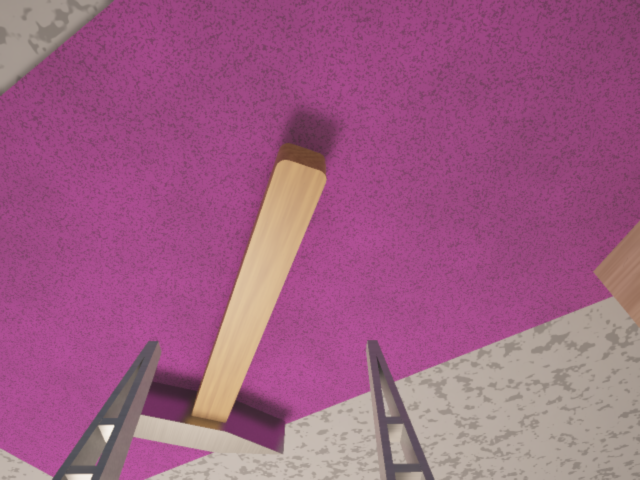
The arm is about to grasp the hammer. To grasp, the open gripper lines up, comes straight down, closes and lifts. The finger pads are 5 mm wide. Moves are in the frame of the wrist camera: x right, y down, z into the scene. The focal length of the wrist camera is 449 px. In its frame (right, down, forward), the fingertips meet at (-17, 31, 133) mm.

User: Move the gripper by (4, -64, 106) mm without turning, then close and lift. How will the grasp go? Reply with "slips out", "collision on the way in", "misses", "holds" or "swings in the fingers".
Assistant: swings in the fingers

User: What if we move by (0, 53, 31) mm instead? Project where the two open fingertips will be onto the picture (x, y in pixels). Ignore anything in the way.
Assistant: (190, 470) and (357, 469)
